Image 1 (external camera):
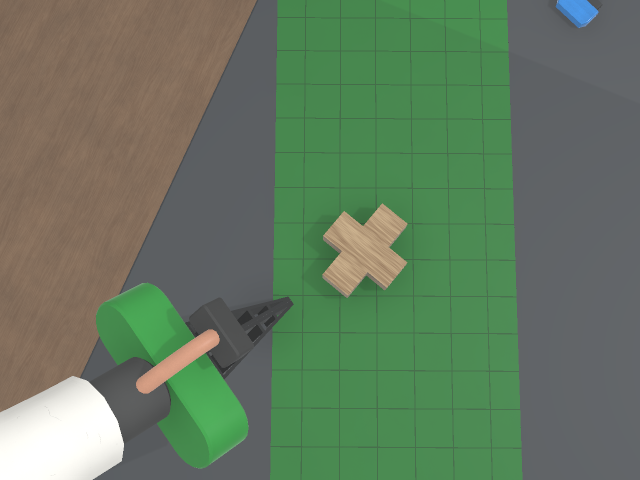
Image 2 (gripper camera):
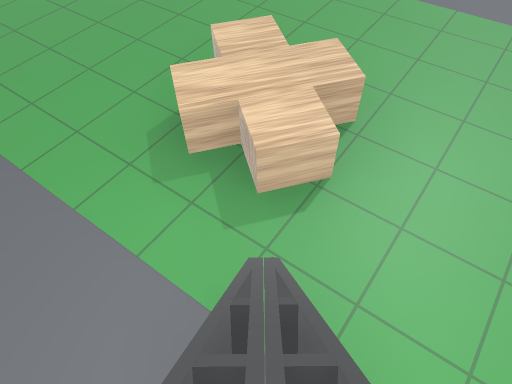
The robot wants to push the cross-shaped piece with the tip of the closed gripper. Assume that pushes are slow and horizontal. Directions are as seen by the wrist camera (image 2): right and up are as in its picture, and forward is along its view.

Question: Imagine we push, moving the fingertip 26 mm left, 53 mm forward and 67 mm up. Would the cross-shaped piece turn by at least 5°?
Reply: Yes

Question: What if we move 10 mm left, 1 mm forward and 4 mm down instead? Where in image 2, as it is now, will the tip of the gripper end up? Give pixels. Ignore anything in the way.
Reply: (228, 291)

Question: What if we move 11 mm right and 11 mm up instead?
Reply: (301, 242)

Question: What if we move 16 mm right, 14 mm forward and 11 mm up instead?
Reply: (312, 238)

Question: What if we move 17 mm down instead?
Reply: (263, 336)
